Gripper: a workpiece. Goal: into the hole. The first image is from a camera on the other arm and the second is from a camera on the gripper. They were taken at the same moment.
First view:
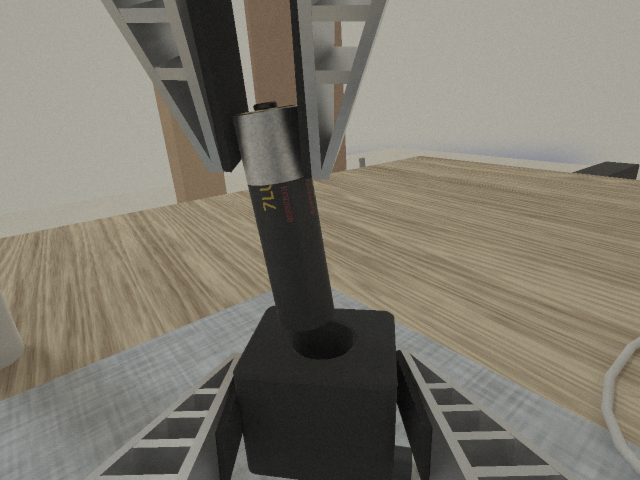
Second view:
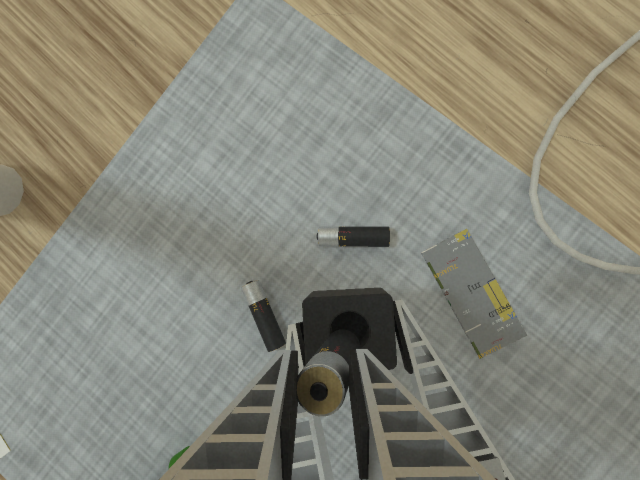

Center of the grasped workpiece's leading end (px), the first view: [307, 316]
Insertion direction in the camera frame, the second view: [0.07, 0.05, 1.00]
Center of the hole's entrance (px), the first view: [322, 337]
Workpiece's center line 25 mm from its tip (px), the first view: [288, 223]
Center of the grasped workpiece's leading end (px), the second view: [343, 347]
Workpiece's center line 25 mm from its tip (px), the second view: [333, 364]
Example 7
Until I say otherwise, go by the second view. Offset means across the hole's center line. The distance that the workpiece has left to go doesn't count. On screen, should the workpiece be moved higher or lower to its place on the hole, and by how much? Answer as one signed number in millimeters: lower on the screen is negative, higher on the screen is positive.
+4 mm
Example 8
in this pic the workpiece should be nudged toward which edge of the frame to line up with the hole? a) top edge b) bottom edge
a
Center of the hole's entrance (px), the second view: [349, 331]
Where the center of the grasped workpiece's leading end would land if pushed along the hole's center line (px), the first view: [309, 345]
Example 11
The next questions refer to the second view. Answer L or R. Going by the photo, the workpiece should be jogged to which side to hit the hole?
R
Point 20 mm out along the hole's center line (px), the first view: [319, 270]
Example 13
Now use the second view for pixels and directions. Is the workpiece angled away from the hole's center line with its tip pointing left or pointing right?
Right
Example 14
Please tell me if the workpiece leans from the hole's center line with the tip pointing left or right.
Right
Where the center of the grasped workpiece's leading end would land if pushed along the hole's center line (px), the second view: [343, 341]
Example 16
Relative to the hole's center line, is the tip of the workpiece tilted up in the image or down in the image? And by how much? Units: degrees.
0°
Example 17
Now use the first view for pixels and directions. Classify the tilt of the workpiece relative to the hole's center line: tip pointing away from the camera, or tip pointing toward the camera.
Toward
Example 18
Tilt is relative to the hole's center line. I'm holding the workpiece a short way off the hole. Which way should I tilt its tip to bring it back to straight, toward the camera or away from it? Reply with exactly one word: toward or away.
away
